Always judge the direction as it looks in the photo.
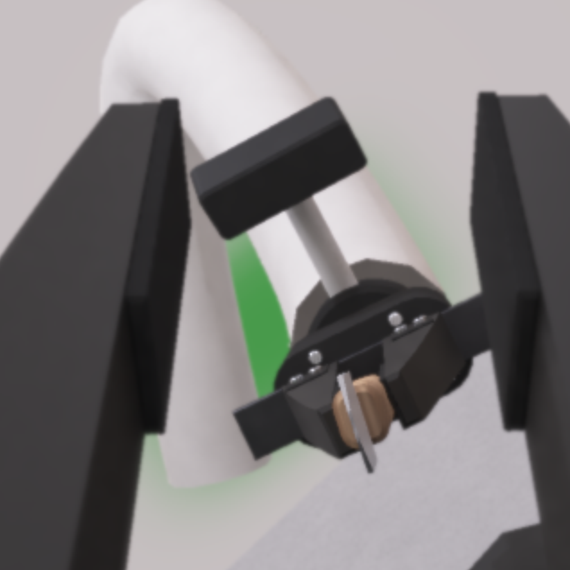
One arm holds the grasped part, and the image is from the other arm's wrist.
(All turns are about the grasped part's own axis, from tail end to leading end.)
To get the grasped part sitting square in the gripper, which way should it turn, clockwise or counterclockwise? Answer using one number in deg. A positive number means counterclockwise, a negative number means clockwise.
+8
